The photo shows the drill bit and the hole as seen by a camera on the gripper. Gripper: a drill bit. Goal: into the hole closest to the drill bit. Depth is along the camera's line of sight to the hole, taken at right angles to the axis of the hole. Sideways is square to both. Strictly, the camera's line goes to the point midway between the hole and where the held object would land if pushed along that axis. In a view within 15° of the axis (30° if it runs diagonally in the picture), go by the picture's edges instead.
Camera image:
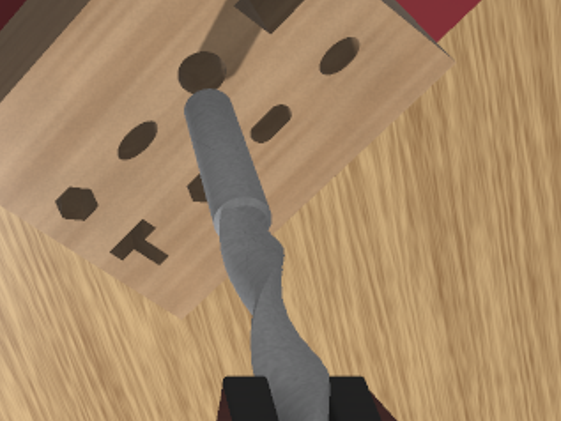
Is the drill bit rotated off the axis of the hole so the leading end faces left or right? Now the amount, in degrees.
Right, 2°
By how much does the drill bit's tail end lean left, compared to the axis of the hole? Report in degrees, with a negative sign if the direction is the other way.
2
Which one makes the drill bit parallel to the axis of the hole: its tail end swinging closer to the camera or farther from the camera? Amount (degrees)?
Closer, 1°
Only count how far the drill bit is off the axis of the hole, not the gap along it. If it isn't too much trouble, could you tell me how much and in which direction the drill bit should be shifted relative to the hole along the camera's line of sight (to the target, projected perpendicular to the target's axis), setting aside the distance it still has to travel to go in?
4.2 mm toward the camera
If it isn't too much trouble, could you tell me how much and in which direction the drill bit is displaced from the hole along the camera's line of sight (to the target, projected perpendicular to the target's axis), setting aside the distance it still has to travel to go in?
4.2 mm away from the camera
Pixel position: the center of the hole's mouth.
[201, 73]
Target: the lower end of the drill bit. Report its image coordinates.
[207, 107]
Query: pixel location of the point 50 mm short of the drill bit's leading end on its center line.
[253, 256]
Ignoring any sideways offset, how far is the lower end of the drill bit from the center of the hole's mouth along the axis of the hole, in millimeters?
7.7 mm
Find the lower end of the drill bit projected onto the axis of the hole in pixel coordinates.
[208, 89]
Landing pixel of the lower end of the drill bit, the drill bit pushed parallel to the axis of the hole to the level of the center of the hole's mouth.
[200, 90]
